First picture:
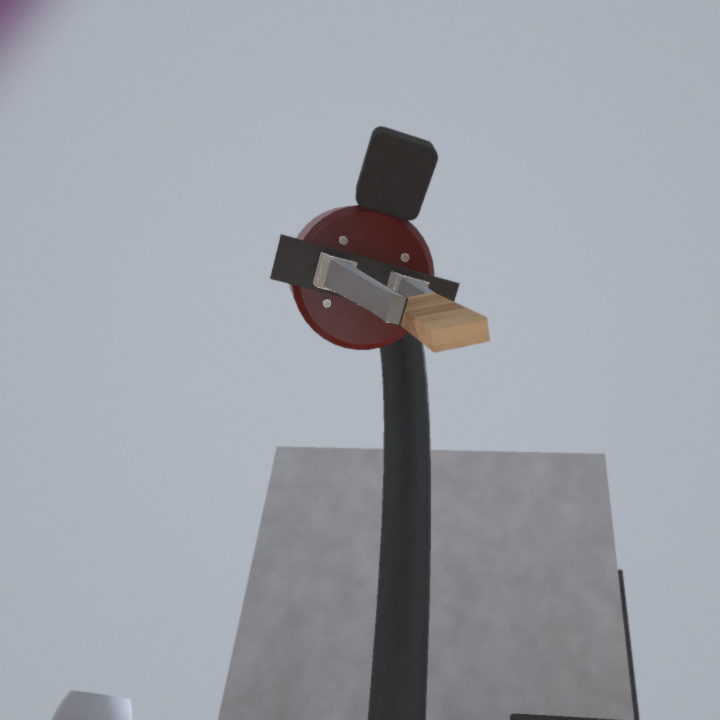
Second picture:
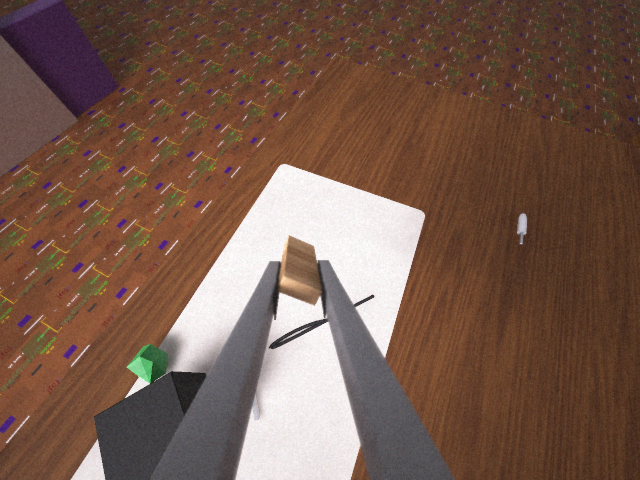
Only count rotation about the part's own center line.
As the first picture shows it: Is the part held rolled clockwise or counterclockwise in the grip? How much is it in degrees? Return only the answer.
25° counterclockwise
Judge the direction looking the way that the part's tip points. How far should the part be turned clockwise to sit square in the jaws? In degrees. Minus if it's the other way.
-25
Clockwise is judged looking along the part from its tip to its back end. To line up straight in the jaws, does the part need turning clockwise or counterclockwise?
clockwise
